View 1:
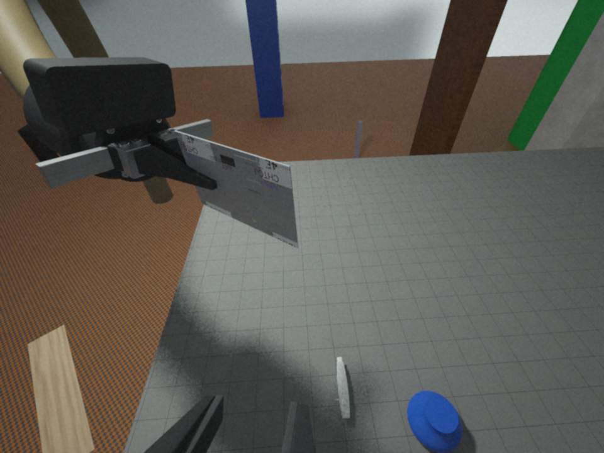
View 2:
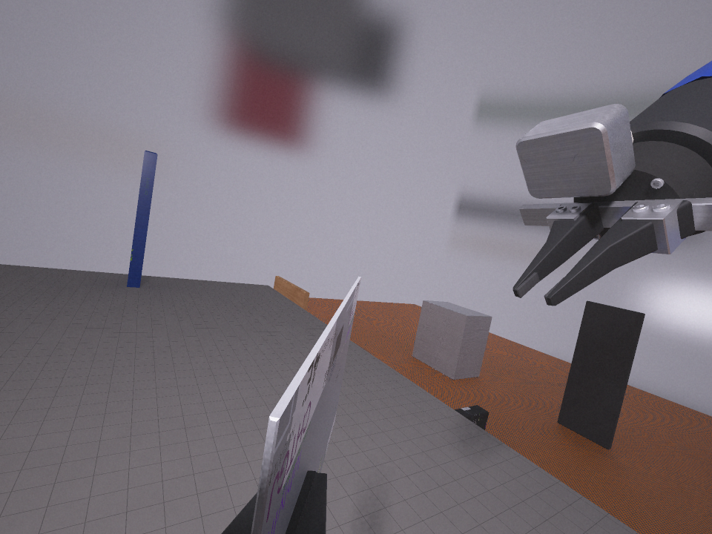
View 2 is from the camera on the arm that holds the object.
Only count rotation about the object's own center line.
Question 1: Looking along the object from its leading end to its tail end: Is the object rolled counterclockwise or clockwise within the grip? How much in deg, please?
Counterclockwise, 8°

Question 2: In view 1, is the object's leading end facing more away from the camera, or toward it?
Toward

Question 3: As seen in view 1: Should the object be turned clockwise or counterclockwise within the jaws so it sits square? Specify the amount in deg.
Clockwise, 8°

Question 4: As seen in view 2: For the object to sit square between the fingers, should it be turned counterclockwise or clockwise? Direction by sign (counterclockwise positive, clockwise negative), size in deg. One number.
8
